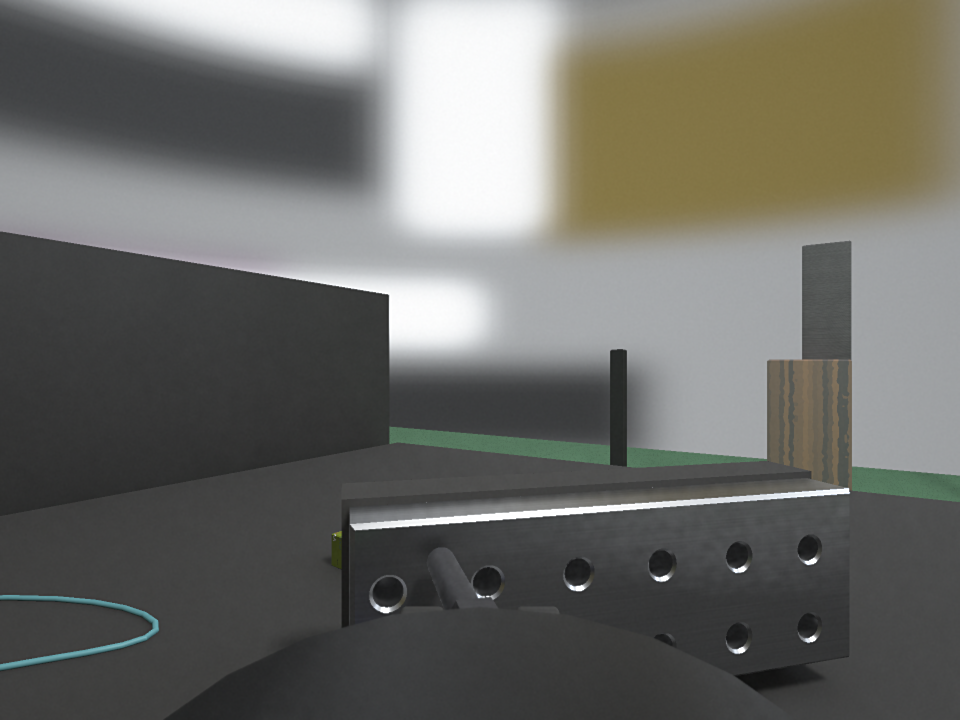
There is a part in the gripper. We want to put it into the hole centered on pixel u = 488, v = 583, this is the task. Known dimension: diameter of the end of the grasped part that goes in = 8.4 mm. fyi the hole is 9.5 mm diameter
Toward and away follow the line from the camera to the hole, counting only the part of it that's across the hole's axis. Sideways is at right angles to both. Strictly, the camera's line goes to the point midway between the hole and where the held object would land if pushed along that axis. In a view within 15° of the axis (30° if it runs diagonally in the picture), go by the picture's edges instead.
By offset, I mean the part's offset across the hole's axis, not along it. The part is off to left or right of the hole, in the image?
Left
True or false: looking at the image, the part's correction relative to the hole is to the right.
True
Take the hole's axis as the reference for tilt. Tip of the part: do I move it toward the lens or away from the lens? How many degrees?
Toward the lens, 2°
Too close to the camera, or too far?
Too close.
